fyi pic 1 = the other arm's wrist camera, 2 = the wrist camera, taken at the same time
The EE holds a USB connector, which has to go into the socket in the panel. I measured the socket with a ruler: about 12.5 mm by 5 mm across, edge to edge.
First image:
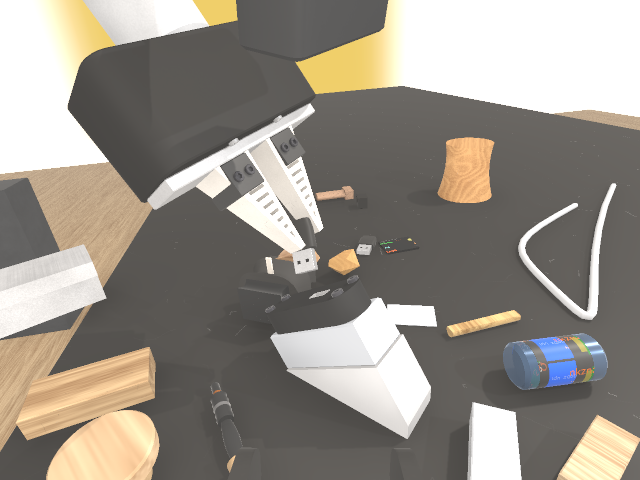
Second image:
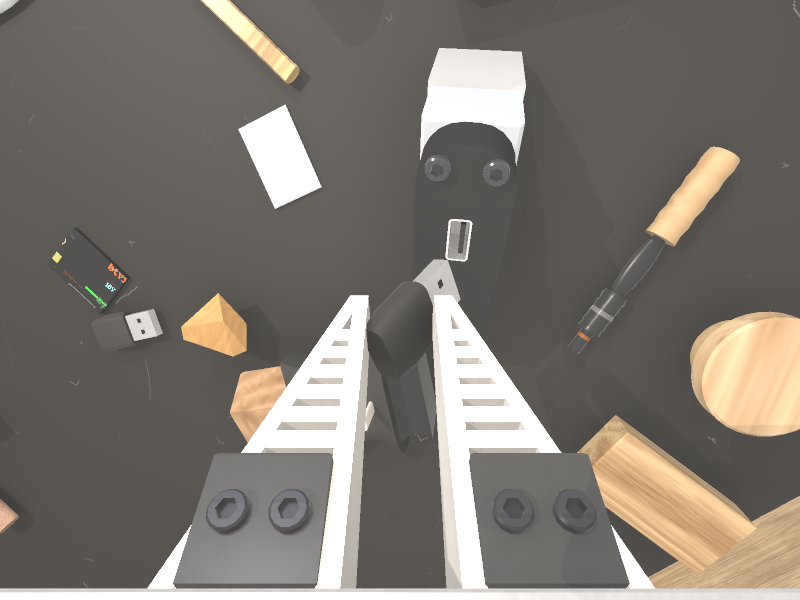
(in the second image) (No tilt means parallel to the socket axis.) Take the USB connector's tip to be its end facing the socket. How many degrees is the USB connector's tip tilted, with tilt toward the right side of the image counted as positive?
25°

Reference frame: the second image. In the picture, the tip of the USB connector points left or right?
right

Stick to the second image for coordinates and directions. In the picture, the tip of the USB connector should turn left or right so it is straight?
left

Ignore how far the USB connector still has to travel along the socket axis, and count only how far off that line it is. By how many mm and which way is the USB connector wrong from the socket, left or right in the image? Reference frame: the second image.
1.6 mm left

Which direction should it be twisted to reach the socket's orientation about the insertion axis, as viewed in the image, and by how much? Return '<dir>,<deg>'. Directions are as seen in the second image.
clockwise,24

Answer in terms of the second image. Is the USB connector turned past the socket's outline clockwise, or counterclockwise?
counterclockwise

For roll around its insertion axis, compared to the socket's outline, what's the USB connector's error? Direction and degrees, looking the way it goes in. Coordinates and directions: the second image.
Counterclockwise 24°

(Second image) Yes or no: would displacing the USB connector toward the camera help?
Yes

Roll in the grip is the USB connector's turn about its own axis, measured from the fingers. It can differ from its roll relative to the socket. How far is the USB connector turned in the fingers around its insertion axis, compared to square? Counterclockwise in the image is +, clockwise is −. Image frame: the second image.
24°
